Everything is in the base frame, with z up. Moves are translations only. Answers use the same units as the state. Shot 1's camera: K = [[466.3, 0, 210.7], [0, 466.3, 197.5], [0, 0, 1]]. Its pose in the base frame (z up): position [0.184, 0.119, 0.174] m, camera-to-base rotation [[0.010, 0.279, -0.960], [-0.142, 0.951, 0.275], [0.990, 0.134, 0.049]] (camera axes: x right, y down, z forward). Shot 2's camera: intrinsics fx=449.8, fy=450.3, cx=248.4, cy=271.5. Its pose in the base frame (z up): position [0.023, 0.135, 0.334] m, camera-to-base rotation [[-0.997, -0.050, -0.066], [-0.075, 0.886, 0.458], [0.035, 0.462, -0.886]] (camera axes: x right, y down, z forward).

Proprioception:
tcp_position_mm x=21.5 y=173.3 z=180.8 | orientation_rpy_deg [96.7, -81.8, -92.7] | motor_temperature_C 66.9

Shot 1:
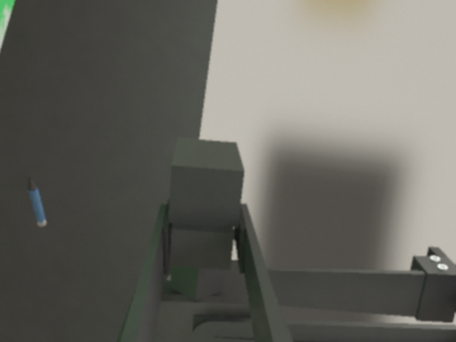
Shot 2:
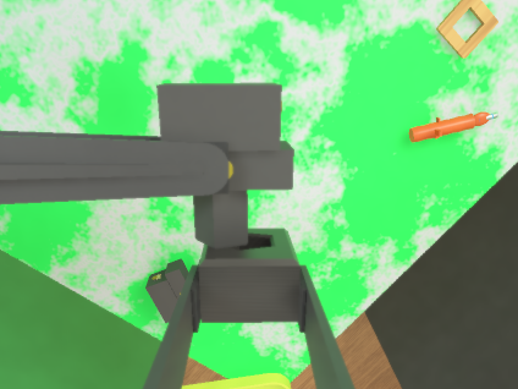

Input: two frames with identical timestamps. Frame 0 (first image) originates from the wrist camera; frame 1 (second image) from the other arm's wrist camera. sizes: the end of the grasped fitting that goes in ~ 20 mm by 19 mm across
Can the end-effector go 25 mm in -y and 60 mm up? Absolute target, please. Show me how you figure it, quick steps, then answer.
Now at x=21.5 y=173.3 z=180.8
Move by x=0.0 y=-25.0 z=60.0
x: 21.5 + 0.0 = 21.5
y: 173.3 - 25.0 = 148.3
z: 180.8 + 60.0 = 240.8
So: x=21.5 y=148.3 z=240.8
